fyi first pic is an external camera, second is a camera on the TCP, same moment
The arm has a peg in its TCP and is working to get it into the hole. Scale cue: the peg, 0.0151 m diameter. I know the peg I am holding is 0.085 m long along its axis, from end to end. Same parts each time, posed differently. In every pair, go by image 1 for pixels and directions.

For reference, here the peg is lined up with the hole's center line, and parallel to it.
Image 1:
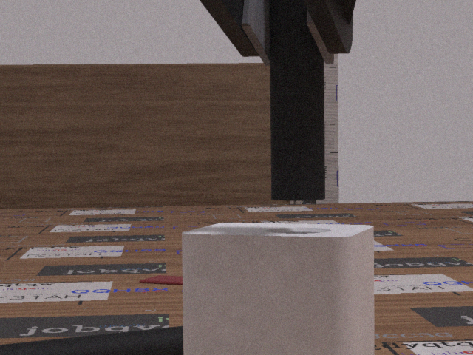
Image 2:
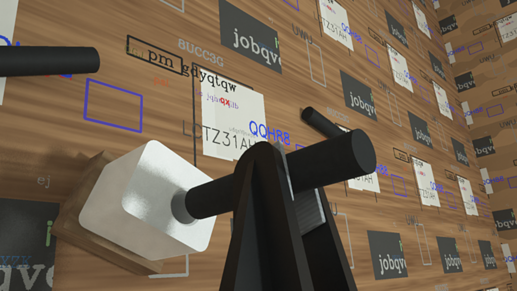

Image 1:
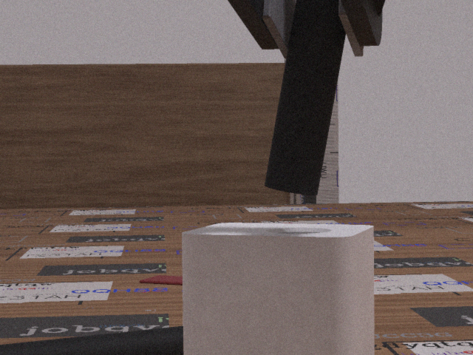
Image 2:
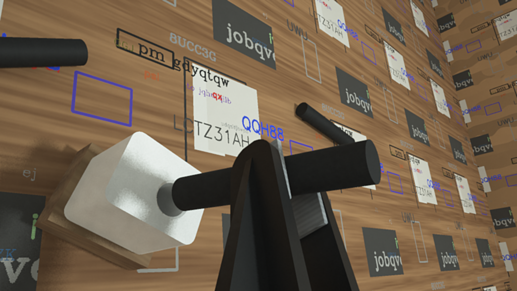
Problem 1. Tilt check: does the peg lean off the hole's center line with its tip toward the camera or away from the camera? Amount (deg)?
Away, 2°
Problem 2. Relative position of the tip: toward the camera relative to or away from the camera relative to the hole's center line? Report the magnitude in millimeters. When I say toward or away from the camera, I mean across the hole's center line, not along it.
Toward, 1 mm
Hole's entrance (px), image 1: [298, 230]
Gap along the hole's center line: 11 mm

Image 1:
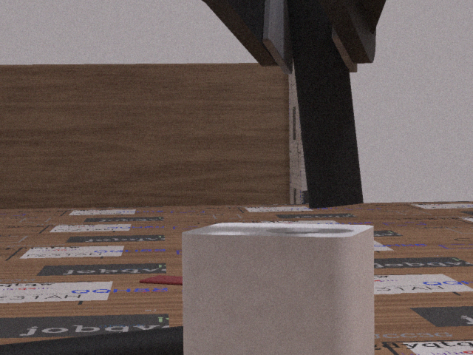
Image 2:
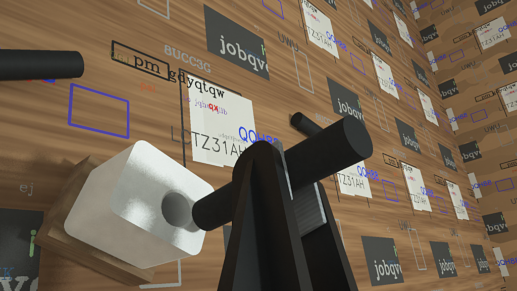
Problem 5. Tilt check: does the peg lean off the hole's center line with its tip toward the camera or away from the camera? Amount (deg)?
Toward, 2°
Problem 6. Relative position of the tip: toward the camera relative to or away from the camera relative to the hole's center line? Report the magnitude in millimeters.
Toward, 2 mm
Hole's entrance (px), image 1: [298, 230]
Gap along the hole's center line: 7 mm

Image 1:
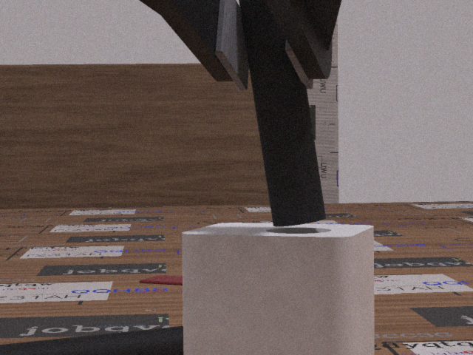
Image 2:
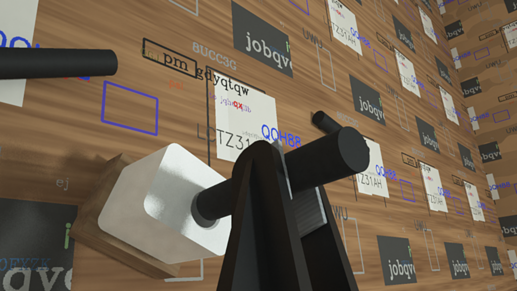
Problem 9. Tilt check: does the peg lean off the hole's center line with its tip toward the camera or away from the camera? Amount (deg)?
Away, 1°
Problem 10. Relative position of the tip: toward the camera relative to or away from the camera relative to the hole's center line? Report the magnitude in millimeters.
Away, 2 mm
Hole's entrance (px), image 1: [298, 230]
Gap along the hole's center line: 2 mm

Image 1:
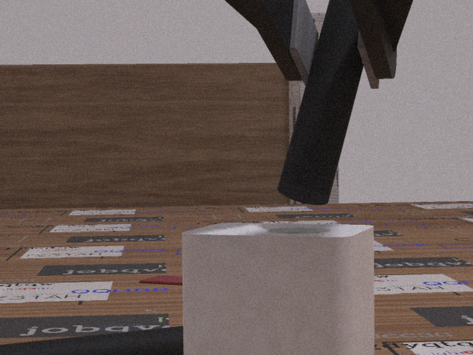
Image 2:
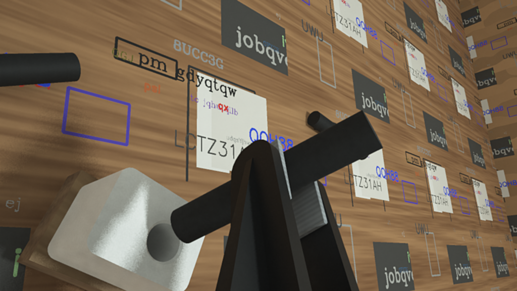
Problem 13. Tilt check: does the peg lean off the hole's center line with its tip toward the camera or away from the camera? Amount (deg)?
Toward, 21°
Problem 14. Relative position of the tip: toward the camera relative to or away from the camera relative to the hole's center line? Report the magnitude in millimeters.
Away, 6 mm
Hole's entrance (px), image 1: [298, 230]
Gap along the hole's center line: 10 mm

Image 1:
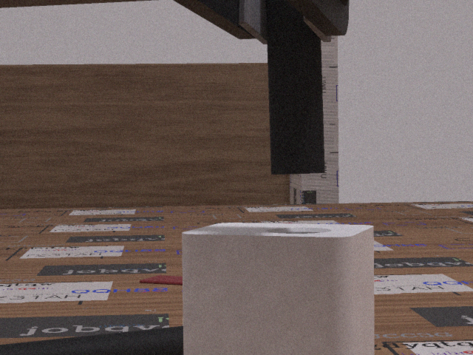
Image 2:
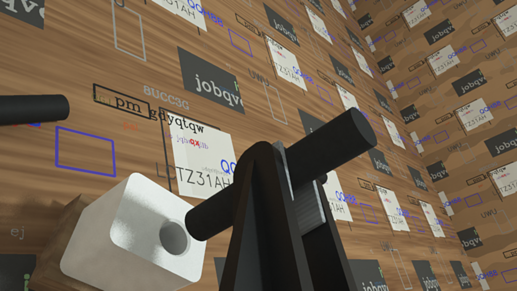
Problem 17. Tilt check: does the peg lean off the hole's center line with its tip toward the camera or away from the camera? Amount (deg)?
Toward, 2°
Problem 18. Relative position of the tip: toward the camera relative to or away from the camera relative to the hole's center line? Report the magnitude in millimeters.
0 mm
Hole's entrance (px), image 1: [298, 230]
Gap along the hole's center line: 16 mm
